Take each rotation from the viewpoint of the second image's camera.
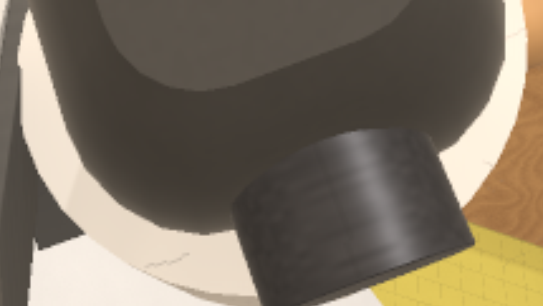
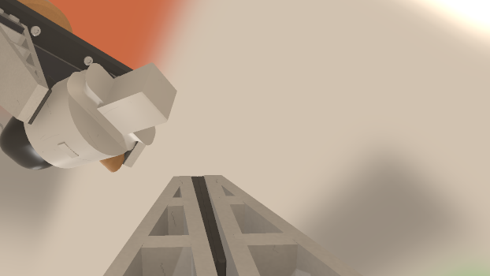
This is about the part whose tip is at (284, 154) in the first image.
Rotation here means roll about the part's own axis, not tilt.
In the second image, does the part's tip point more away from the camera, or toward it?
toward
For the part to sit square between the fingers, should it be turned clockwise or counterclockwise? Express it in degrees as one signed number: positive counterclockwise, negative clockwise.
17.0
